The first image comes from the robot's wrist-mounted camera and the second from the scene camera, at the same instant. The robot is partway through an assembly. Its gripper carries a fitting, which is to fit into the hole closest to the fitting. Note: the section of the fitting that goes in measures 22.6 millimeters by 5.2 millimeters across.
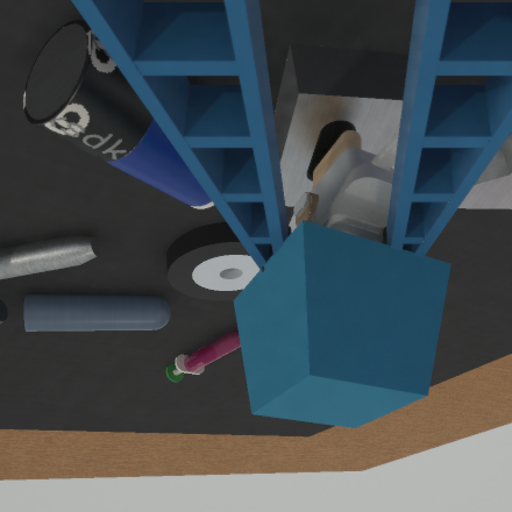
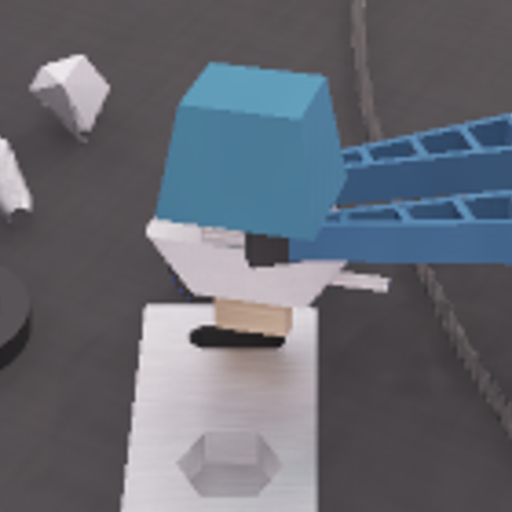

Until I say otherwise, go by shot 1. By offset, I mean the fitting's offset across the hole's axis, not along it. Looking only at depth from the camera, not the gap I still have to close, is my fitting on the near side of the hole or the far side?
It's on the near side.
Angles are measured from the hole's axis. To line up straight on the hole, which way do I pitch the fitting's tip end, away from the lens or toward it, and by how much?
Toward the lens, 3.1°
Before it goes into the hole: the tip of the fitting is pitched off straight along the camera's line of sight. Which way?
Away from the lens
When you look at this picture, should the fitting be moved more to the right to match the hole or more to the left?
left
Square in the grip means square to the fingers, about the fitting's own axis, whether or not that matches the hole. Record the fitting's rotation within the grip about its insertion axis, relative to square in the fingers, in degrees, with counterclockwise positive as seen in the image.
-28.2°
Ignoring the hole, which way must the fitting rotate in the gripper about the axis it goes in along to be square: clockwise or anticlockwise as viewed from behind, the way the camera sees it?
anticlockwise
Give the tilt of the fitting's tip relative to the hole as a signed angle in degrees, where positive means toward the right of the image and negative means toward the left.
+8.7°
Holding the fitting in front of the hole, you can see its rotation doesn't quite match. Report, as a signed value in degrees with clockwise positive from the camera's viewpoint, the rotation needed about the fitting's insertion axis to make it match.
-13.6 degrees
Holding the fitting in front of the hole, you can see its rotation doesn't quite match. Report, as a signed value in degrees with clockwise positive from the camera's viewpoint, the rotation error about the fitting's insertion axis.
+13.6 degrees
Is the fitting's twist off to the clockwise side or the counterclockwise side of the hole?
clockwise
